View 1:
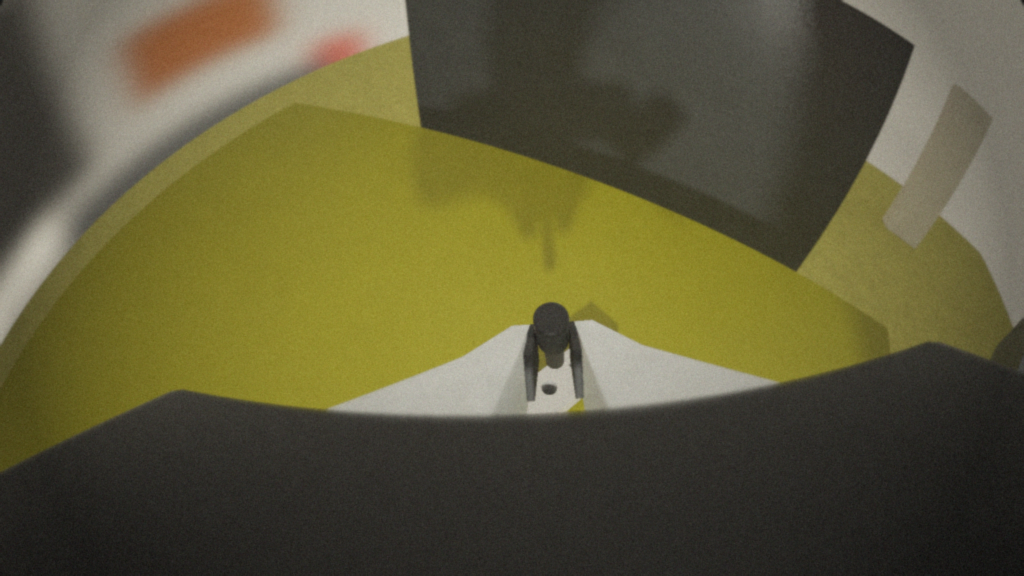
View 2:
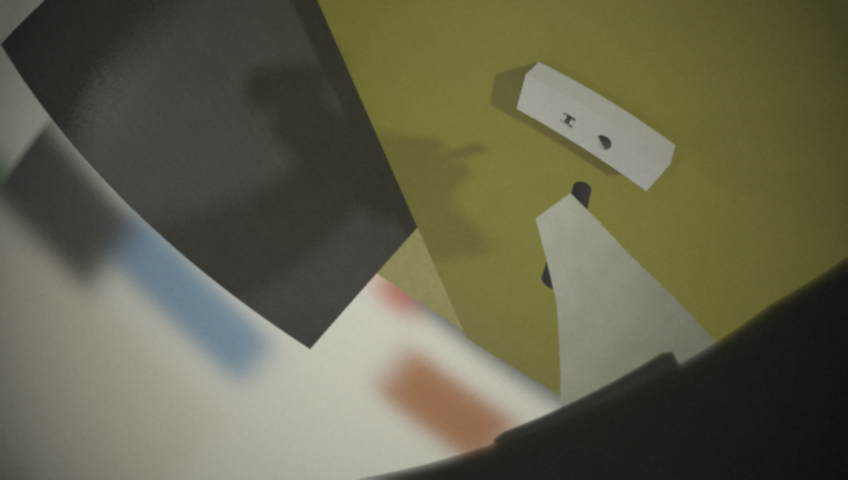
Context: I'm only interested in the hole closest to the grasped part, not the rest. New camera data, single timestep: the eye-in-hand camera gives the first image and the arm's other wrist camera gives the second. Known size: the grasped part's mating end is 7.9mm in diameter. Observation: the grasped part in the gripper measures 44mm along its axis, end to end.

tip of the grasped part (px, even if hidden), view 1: x=555, y=360
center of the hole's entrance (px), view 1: x=549, y=387
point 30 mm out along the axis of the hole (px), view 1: x=555, y=360
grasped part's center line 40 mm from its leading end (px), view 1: x=551, y=323
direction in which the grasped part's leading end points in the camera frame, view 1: [0.14, 0.49, 0.86]
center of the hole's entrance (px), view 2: x=603, y=142
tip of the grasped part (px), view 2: x=582, y=187
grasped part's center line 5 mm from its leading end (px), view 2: x=580, y=196
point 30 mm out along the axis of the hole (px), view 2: x=580, y=182
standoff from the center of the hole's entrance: 32 mm
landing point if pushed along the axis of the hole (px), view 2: x=606, y=143
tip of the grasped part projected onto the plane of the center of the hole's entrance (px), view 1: x=548, y=390

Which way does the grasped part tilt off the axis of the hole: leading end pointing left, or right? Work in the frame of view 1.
right

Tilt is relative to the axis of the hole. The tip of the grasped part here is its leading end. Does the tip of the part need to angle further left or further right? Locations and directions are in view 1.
Further left

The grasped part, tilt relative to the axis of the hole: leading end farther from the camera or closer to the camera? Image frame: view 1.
farther

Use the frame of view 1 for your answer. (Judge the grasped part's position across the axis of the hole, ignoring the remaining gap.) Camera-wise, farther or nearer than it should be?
Nearer

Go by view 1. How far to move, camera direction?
2 mm away from the camera.

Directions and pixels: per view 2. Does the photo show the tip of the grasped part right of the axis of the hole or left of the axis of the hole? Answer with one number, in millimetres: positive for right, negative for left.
1

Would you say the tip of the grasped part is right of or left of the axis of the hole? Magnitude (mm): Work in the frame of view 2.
right, 1 mm
